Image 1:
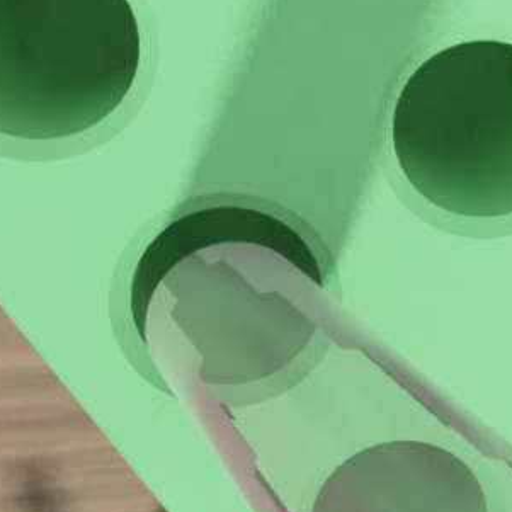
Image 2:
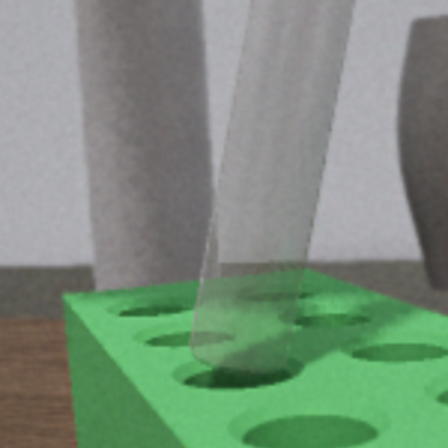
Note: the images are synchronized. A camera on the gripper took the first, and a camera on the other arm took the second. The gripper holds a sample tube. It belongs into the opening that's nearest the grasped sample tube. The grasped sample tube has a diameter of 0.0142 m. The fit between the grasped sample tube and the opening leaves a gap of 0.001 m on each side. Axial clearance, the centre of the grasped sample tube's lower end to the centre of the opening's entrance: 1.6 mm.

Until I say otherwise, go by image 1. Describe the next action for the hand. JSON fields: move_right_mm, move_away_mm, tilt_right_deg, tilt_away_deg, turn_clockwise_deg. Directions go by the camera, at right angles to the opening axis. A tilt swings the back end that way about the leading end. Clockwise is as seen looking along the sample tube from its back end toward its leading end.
{"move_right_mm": -0.3, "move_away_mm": -1.2, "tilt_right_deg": -13, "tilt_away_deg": 4, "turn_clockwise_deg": 0}
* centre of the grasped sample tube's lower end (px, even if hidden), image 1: x=229, y=320
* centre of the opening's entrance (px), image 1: x=227, y=301
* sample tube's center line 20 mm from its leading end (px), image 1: x=282, y=378
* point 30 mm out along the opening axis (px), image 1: x=212, y=415
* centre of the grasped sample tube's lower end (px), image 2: x=236, y=361
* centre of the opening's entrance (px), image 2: x=237, y=370
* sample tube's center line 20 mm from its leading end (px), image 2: x=261, y=226
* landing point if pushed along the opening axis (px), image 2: x=236, y=372
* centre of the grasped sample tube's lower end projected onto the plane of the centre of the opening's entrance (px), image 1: x=230, y=315
